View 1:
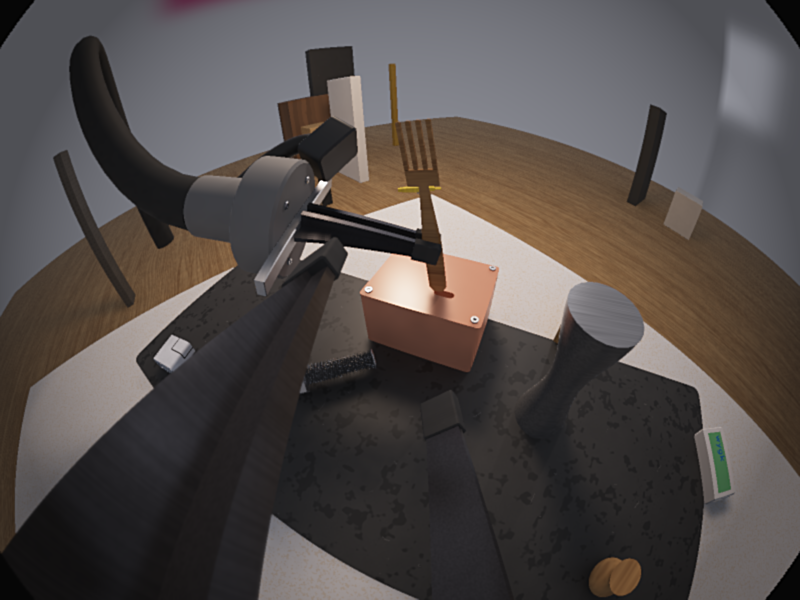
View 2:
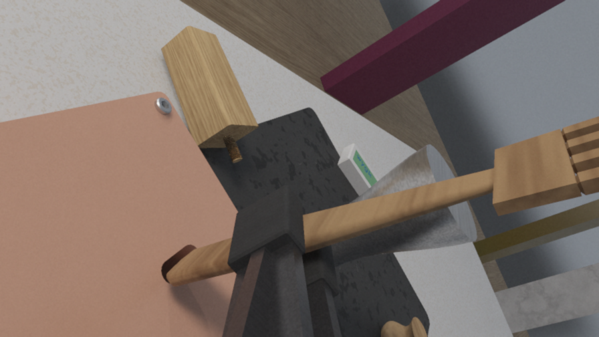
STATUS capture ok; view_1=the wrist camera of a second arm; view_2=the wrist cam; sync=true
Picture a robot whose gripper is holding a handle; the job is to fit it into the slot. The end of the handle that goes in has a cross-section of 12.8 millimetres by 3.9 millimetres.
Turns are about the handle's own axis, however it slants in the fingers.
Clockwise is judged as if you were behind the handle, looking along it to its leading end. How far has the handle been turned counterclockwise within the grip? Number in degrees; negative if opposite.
-12

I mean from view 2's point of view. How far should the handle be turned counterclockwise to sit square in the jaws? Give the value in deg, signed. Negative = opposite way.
+12
